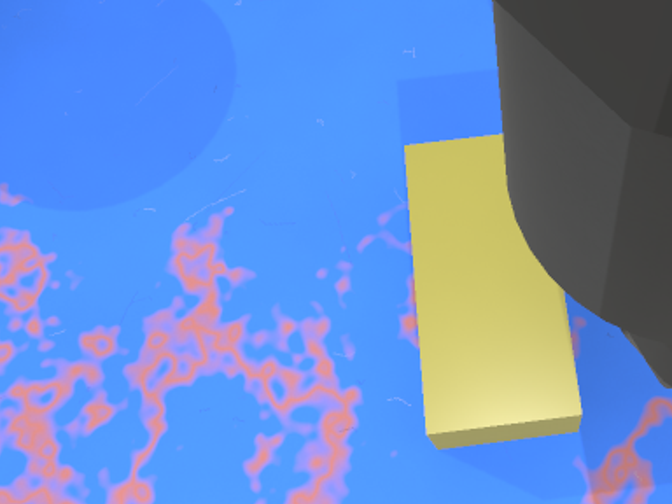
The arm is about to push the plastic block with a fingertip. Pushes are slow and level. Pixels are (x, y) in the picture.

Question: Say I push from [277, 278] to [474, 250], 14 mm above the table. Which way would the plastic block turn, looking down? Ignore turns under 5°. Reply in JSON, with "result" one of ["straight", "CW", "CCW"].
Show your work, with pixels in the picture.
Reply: In the picture, it goes mostly right.
The center of mass is at [489, 286].
The push's line passes above the center of mass.
Pushing right, above the center of mass, turns it clockwise.
Answer: {"result": "CW"}
